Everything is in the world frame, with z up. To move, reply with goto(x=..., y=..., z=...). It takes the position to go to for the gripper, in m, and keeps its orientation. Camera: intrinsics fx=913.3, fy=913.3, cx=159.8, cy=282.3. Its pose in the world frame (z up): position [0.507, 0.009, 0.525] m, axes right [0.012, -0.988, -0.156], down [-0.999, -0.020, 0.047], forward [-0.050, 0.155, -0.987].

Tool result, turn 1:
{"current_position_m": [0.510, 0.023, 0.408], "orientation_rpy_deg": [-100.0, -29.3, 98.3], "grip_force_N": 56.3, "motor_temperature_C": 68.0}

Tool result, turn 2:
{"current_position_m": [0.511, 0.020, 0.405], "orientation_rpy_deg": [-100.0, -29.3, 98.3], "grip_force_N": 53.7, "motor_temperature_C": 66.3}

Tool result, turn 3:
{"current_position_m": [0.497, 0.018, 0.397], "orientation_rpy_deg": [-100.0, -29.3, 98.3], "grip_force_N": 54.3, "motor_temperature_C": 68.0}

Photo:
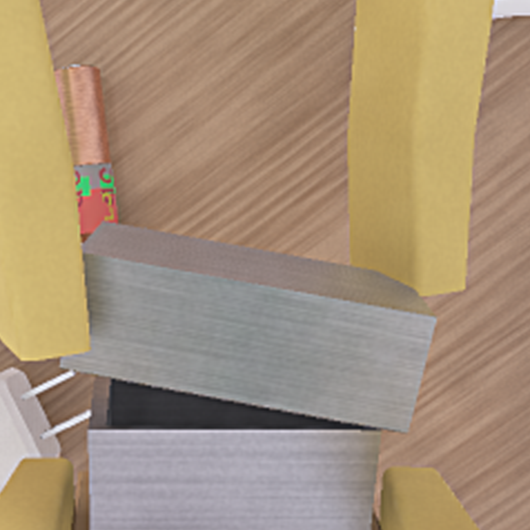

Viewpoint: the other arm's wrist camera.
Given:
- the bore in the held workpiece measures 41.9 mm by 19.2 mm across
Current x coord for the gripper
0.497
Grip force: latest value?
54.3 N
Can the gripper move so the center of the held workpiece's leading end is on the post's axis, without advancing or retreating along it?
goto(x=0.498, y=0.018, z=0.394)
